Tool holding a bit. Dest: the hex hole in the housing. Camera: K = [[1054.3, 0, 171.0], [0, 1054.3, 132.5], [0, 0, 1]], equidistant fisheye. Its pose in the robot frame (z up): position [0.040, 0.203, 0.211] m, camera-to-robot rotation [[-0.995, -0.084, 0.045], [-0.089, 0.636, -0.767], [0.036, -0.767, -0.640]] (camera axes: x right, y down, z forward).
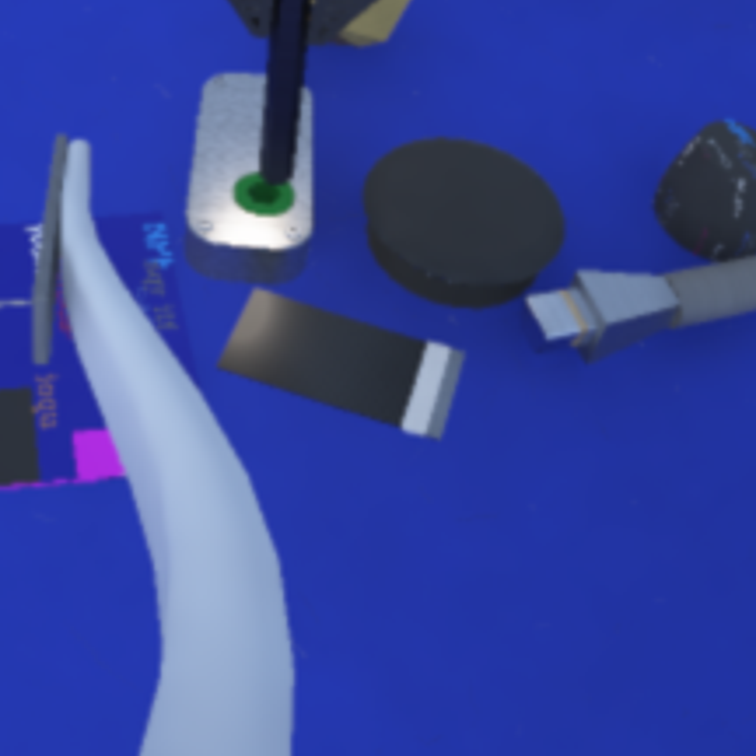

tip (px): (275,176)
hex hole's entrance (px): (264,192)
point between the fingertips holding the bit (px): (288,35)
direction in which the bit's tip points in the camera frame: [-0.02, 0.81, 0.58]
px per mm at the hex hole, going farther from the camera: 2.5
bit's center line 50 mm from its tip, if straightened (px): (295,24)
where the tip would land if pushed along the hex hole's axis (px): (274,187)

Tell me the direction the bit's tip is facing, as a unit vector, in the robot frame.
[-0.03, 0.07, -1.00]

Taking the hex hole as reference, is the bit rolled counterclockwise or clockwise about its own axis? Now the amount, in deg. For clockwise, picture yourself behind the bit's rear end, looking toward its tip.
Can't tell exactly from this view: probably between 13.0 degrees clockwise and 20.0 degrees counterclockwise. A closer look or another angle would help.

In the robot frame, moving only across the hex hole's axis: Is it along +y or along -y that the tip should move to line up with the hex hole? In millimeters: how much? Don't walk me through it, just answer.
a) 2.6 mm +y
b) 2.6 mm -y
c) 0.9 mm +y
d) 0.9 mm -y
a

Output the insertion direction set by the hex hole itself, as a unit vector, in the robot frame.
[0.00, 0.00, -1.00]

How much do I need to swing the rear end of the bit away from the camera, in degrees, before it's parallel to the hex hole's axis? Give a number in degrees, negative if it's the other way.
-4.1

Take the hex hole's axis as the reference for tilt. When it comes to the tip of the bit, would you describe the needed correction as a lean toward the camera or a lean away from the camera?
Away

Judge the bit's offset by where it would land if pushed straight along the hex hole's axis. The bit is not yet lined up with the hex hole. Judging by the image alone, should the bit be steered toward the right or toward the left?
Toward the left

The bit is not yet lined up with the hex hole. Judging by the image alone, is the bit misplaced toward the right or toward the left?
Toward the right

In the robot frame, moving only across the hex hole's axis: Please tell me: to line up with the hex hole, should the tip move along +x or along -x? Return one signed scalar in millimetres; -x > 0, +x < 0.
-2.8

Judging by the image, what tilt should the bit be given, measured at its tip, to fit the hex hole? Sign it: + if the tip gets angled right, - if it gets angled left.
-1.8°

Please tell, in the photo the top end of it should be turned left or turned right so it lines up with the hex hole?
right
